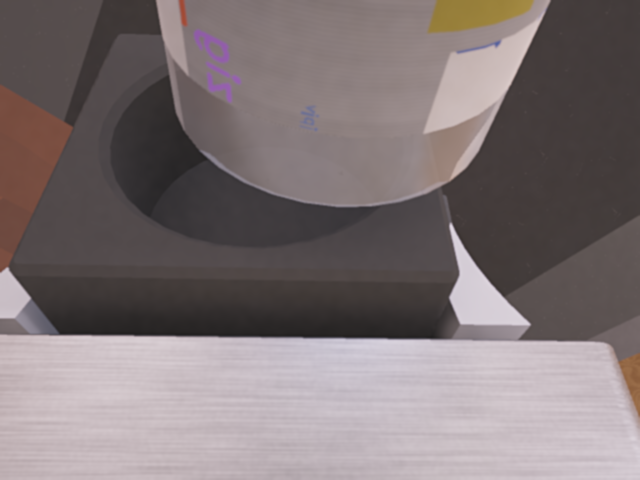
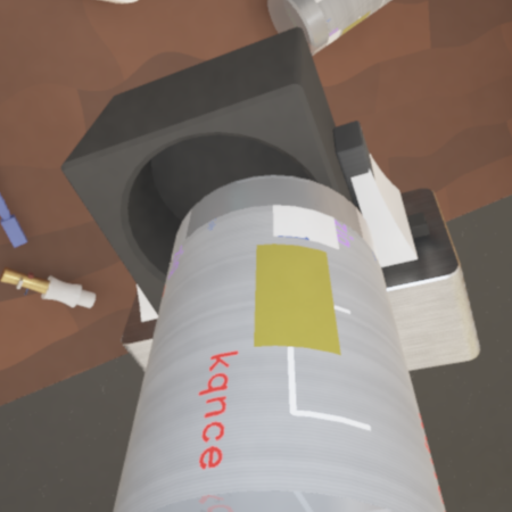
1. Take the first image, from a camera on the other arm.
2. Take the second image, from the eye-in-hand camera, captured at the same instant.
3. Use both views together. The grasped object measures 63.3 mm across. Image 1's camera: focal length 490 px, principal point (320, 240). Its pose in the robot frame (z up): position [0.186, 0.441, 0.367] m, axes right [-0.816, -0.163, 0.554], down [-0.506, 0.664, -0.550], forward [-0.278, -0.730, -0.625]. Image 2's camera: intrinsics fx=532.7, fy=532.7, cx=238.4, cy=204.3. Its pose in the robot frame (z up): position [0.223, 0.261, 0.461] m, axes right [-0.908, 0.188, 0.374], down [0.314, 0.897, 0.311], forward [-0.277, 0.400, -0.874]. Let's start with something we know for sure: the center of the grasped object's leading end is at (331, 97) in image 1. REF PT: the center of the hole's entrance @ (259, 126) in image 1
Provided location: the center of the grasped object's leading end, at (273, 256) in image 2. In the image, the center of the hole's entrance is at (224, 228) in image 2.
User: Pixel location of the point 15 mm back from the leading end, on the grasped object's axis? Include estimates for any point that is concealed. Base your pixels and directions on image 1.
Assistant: (341, 29)

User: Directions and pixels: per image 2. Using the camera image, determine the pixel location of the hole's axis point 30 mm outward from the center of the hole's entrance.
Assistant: (212, 288)

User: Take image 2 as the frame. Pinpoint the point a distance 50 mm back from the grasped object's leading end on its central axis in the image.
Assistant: (275, 389)

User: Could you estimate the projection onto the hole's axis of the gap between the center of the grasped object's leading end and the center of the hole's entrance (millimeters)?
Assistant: 13.5 mm

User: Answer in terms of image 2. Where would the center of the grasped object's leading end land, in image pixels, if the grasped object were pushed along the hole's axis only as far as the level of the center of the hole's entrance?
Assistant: (275, 231)

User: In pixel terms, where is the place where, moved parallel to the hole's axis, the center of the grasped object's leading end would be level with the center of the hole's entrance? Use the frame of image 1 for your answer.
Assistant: (328, 146)

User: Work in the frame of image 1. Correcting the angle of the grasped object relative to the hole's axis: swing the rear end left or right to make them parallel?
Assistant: Left

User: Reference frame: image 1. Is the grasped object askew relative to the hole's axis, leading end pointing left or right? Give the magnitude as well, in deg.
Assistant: Left, 3.0°

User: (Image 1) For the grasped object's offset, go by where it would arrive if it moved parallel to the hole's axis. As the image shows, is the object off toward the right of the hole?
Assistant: Yes

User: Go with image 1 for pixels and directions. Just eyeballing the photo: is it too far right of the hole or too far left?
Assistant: It's too far right.

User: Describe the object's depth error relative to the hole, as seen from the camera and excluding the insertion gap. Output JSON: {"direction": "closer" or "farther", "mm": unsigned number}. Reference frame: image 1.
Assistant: {"direction": "closer", "mm": 7.0}

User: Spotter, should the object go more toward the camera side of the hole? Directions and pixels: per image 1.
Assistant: No

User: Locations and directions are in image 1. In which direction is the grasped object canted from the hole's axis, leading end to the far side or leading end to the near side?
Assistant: Far side

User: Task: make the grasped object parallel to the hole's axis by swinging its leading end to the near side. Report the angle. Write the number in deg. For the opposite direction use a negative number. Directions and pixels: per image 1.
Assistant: 1.6
